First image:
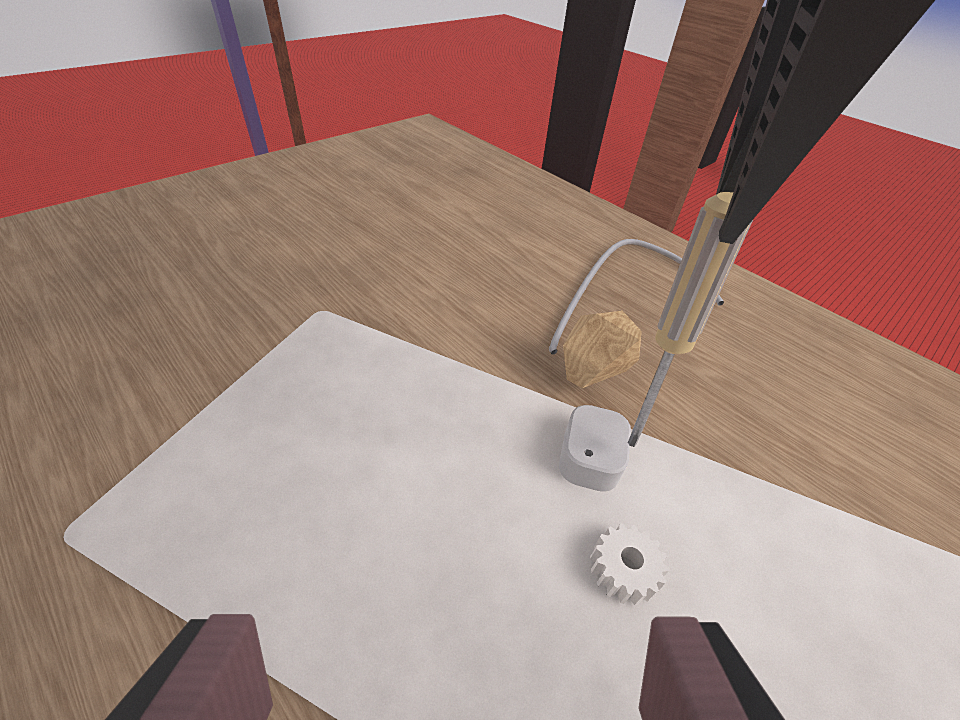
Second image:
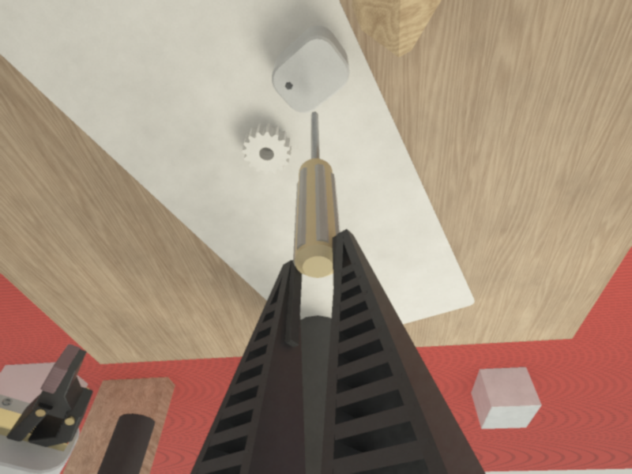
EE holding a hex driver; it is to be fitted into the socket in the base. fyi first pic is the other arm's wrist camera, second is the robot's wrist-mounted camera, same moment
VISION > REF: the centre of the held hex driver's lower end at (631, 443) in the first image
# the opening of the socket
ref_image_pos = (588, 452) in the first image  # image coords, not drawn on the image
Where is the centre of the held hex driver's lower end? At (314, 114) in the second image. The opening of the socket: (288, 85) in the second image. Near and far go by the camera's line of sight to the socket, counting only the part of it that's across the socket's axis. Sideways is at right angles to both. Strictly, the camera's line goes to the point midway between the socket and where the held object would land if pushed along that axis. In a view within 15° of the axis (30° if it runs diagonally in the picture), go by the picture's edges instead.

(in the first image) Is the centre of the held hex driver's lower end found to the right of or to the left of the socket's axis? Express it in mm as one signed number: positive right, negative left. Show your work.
Tip at (631, 443), socket at (588, 452)
Gap along the axis ≈ 12.6 mm
Pushed straight in, it lands at (625, 455)
Its miss has a component of 34.9 px right
Scale that way ≈ 1.76 px/mm
Offset = 34.9 / 1.76 = 19.8 mm
Answer: 19.8
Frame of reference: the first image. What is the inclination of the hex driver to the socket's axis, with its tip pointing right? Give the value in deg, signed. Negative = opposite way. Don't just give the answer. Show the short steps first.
Tip at (631, 443)
50 mm back along its center line: (657, 381)
If it were straight, that would be at (661, 386)
The difference has a component of 5.6 px left
At about 2.12 px/mm, that's 5.6 / 2.12 = 2.6 mm
Its back end leans asin(2.6 / 50) = 3° that way, so its tip points right
Answer: 3
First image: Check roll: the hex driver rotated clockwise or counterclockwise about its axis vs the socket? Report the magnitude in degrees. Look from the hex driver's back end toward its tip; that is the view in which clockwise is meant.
Can't tell exactly from this view: somewhere between 19° clockwise and 13° counterclockwise. I'd look again from closer, or from another side.
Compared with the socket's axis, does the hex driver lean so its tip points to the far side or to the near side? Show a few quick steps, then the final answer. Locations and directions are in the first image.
If it were straight, the hex driver would be seen about 40° from end-on
It's seen about 43° from end-on
Its back end leans 43 - 40 = 3° to the far side, so its tip points to the near side
Answer: near side
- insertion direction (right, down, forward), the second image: [0.01, -0.70, 0.72]
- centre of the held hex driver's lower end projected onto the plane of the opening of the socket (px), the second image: (314, 106)
